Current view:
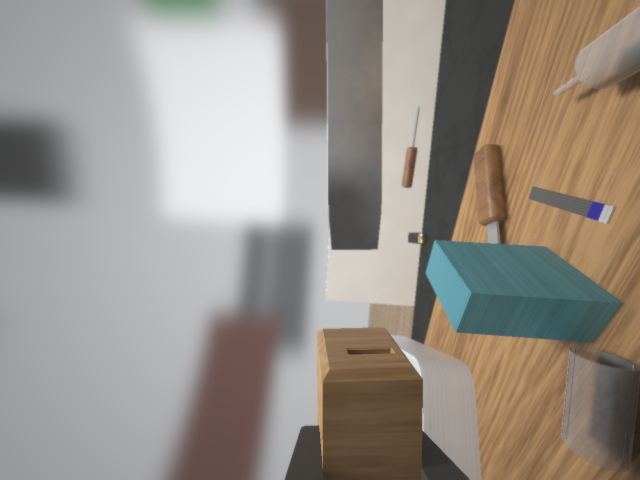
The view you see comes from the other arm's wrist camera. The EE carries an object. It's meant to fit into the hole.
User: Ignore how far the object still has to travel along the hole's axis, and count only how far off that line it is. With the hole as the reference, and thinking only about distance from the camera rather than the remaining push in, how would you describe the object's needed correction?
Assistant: Further from the camera

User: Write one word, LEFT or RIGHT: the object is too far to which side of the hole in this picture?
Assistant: LEFT
